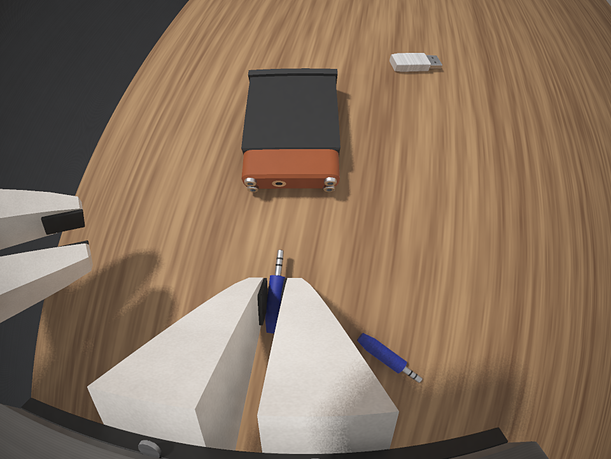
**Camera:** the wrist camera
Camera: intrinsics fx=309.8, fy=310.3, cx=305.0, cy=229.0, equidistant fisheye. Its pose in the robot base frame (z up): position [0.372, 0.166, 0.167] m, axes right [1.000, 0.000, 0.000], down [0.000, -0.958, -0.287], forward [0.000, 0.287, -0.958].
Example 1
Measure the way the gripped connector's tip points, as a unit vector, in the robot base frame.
[0.10, 1.00, 0.00]
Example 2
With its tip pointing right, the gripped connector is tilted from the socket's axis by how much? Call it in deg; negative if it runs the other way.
6
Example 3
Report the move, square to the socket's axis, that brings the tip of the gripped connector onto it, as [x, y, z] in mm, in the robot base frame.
[-1.9, 0.0, 0.6]
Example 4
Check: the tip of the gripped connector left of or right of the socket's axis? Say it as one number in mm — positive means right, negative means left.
1.9
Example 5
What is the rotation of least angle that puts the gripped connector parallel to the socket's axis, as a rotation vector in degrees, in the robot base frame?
[0, 0, 6]
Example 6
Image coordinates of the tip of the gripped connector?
(280, 250)
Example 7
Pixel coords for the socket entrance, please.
(279, 183)
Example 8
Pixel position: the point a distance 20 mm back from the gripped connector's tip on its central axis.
(276, 288)
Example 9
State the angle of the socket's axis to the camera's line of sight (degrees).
65
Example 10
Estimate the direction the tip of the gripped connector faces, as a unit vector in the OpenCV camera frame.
[0.10, -0.95, 0.29]
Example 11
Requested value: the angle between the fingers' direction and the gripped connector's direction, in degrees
62
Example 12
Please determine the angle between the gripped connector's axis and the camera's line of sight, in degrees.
78
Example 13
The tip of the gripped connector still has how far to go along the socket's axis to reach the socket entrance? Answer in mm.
37.7 mm
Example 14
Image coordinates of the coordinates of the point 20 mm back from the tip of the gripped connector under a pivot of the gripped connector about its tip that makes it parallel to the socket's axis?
(280, 288)
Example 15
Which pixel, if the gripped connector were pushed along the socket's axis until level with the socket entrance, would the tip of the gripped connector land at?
(282, 184)
